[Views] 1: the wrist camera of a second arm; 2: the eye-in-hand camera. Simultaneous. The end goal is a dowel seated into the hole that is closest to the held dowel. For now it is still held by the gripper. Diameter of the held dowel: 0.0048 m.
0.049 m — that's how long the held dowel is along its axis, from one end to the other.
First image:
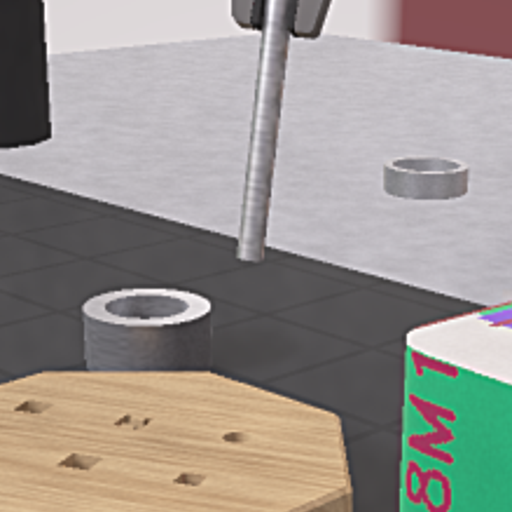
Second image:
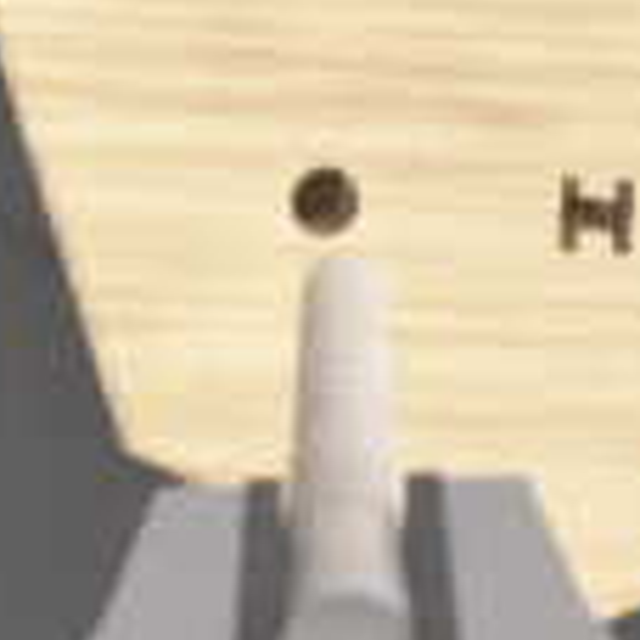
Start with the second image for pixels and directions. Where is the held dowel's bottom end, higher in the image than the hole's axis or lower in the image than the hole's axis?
lower
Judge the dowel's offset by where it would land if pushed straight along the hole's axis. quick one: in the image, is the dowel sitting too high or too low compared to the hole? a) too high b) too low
b
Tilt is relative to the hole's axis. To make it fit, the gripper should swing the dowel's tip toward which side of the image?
Left
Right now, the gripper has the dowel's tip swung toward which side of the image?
Right
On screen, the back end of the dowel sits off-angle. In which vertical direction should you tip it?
Up
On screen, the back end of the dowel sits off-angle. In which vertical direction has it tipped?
Down
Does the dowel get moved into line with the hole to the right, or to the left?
right
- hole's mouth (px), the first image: x=237, y=437
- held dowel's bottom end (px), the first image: x=249, y=258
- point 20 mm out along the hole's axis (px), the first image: x=235, y=335
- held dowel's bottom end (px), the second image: x=340, y=292
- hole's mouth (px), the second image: x=325, y=201
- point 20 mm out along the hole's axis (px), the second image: x=351, y=228
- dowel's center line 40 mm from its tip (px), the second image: x=345, y=560
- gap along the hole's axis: 33.8 mm
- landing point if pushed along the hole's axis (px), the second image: x=298, y=232
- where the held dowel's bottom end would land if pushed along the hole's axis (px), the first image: x=251, y=434
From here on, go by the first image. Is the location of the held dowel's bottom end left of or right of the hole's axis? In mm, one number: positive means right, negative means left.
2.7
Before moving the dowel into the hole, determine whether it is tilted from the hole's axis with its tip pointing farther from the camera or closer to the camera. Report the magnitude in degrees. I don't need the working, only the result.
closer, 4.9 deg
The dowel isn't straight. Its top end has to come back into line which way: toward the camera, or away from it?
toward
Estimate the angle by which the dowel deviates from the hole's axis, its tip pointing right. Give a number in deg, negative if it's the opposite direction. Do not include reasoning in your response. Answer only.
-7.2
